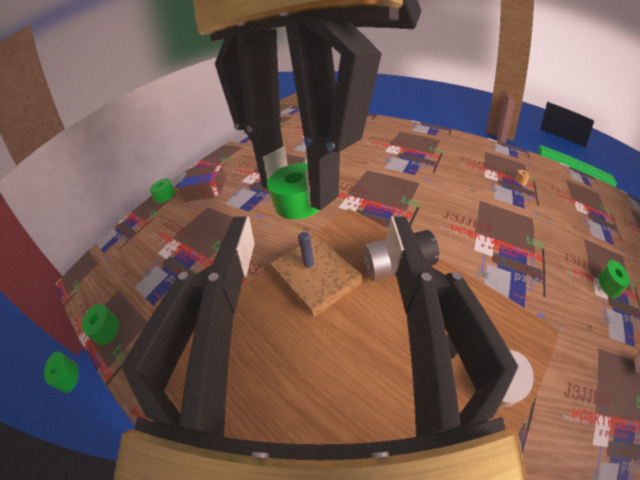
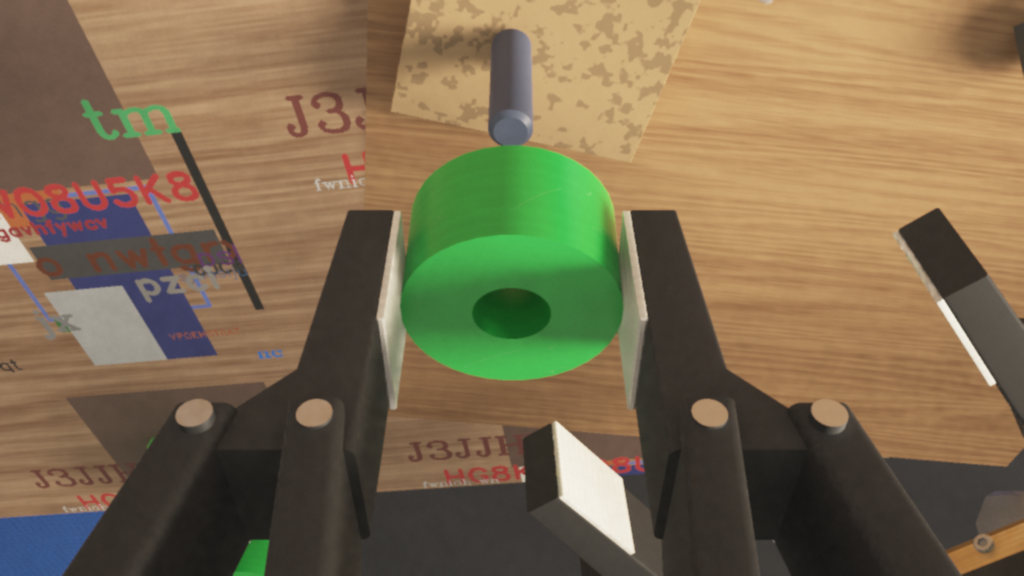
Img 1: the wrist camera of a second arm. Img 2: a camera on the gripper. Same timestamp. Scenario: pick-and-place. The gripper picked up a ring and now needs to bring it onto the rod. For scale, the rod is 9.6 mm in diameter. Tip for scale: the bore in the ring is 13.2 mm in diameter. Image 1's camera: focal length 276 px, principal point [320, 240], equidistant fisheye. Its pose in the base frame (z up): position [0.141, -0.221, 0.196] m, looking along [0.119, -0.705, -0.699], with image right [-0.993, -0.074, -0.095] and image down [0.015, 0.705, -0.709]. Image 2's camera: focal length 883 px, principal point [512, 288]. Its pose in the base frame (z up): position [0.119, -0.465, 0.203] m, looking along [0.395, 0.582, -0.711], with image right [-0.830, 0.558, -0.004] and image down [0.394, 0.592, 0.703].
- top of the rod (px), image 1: [303, 235]
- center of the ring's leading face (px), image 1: [299, 202]
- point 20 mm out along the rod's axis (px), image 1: [299, 215]
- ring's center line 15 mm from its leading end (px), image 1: [295, 185]
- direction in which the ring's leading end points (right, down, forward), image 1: [0.13, 0.67, 0.73]
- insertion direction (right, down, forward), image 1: [0.09, 0.71, 0.70]
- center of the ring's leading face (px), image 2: [512, 224]
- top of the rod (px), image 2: [510, 132]
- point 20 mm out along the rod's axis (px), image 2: [509, 191]
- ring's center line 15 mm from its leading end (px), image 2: [511, 284]
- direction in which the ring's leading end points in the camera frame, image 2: [0.01, -0.74, 0.67]
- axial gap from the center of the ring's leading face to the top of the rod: 32 mm
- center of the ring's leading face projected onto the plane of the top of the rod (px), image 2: [513, 125]
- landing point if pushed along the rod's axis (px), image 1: [305, 234]
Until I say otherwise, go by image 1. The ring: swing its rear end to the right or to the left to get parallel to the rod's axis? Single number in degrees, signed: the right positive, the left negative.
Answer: 3
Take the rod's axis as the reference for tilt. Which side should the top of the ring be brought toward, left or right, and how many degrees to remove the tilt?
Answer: Right, 3°
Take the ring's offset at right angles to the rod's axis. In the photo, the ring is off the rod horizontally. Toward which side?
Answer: The right side
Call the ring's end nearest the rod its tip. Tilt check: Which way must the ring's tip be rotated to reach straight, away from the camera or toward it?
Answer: The tip must be rotated 2° toward the camera.
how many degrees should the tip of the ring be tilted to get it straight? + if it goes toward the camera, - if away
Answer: +2°
